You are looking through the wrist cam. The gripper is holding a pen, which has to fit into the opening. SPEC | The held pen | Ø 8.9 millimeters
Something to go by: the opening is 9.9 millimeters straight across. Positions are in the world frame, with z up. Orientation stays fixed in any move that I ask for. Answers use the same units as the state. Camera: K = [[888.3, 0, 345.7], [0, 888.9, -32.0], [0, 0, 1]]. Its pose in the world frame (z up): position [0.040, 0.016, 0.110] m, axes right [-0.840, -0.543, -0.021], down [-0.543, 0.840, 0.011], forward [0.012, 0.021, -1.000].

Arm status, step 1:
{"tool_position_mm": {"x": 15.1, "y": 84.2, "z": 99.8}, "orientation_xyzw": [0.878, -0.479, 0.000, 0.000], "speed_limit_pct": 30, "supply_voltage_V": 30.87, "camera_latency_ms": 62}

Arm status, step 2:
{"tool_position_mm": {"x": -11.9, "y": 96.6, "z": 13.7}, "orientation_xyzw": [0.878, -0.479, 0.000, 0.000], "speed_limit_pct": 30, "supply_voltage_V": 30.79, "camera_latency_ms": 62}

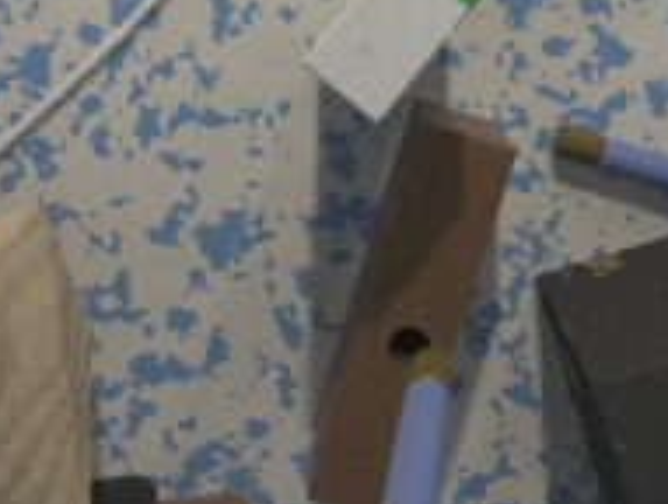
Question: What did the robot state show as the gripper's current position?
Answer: {"x": -11.9, "y": 96.6, "z": 13.7}
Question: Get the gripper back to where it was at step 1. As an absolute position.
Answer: {"x": 15.1, "y": 84.2, "z": 99.8}
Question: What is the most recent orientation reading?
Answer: [0.878, -0.479, 0.000, 0.000]
